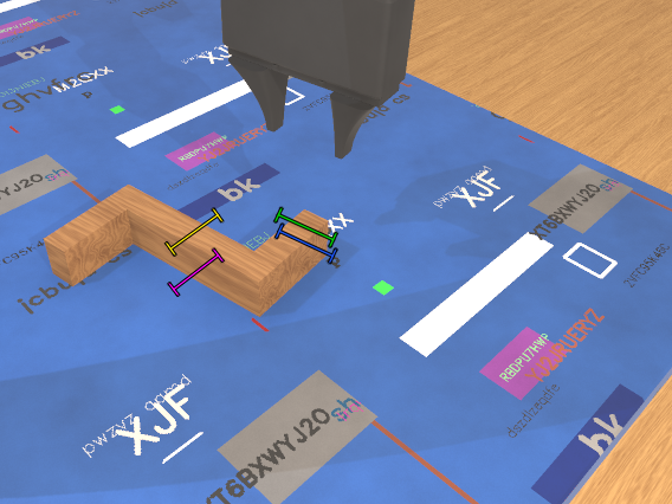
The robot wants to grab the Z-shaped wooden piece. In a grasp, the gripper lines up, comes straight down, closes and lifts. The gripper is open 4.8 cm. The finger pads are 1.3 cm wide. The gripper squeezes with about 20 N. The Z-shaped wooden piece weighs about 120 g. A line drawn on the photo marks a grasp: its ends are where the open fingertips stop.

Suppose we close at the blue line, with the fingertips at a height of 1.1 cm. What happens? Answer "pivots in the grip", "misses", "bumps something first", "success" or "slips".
success
